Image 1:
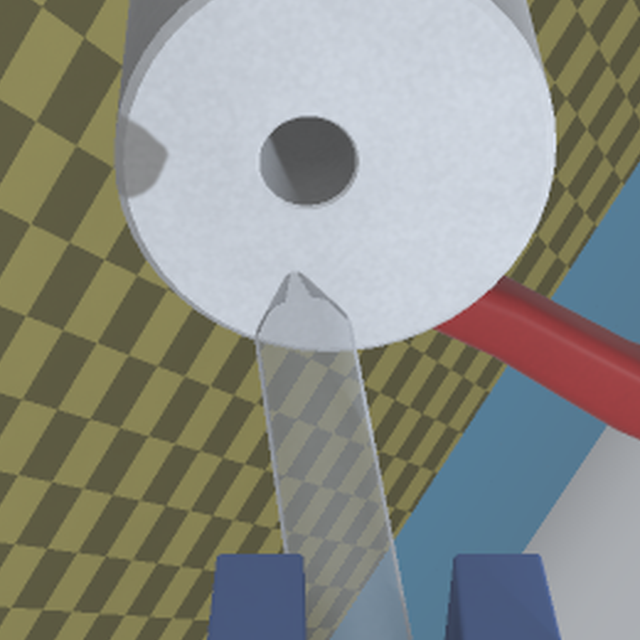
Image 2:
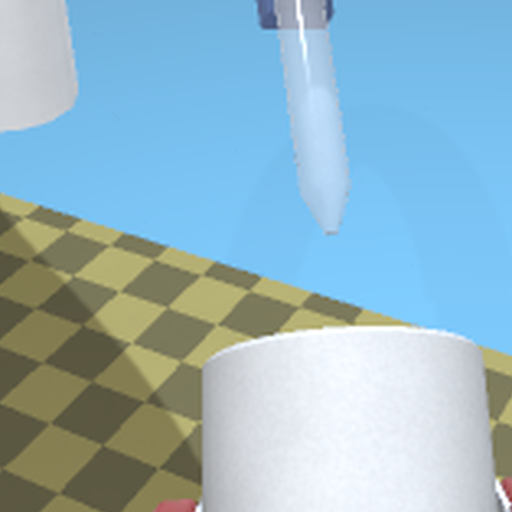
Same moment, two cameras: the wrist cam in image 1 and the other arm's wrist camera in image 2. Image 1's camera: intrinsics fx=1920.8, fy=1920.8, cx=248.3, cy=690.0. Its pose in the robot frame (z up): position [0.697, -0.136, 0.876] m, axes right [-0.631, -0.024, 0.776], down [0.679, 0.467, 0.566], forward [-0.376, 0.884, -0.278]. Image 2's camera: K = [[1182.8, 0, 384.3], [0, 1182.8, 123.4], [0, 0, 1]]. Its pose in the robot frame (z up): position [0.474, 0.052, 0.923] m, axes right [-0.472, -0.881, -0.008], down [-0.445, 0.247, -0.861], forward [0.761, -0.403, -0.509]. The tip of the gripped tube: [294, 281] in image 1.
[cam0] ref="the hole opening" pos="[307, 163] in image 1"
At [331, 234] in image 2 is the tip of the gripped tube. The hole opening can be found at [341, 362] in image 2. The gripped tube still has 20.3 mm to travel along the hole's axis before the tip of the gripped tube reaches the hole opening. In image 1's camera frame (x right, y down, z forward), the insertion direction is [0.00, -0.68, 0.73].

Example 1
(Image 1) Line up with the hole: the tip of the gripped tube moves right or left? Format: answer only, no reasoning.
Right
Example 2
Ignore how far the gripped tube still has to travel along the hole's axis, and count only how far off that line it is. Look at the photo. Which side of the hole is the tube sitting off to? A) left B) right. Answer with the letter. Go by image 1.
A
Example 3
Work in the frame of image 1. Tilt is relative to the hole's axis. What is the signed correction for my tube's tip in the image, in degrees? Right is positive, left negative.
5°
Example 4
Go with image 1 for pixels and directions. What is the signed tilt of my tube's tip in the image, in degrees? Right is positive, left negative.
-5°
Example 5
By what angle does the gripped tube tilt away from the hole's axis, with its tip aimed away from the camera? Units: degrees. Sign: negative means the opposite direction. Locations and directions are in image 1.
-7
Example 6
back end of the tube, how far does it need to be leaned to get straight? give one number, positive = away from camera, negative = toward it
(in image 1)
-7°
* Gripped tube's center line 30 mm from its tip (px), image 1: [336, 535]
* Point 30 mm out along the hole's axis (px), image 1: [316, 344]
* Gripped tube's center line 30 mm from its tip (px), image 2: [306, 53]
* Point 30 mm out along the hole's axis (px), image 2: [331, 172]
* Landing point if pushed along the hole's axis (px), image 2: [338, 364]
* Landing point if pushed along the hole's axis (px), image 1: [290, 164]
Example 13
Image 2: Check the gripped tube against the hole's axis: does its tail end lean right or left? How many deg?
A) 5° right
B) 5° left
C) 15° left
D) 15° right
B
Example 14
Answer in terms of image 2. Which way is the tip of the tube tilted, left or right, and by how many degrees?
Right, 5 degrees
